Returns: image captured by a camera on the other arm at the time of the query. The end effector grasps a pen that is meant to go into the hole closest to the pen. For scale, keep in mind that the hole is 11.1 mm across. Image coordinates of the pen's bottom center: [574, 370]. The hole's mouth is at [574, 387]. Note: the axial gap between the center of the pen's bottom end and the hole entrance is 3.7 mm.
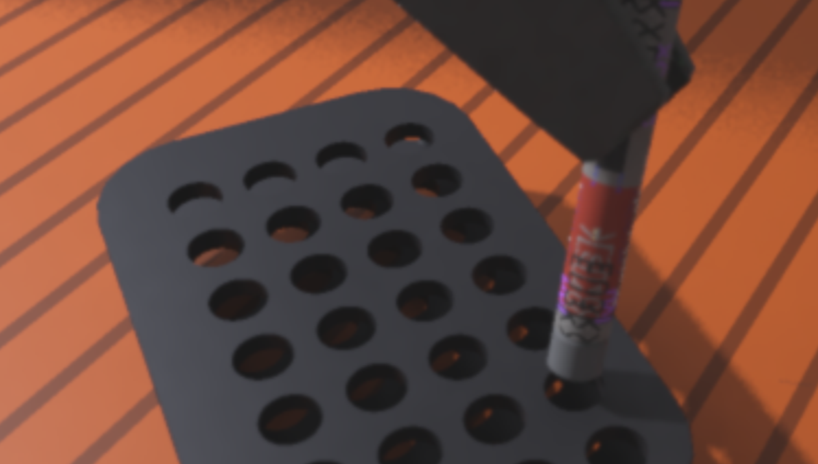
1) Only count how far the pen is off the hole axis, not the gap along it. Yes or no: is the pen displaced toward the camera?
No
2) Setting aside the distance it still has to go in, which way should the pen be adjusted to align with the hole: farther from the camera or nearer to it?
Nearer
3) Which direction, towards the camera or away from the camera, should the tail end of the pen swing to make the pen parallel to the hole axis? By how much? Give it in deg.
towards, 19.7°
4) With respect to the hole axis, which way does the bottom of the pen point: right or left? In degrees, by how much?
left, 7.4°
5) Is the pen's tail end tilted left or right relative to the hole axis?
right
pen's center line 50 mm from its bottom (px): [629, 93]
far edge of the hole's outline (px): [575, 363]
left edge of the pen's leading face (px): [552, 366]
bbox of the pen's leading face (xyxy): [552, 358, 595, 382]
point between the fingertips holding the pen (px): [646, 120]
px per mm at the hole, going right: 5.6
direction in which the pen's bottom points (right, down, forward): [-0.18, 0.84, 0.50]
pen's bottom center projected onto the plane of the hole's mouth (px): [573, 383]
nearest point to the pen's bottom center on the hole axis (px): [575, 374]
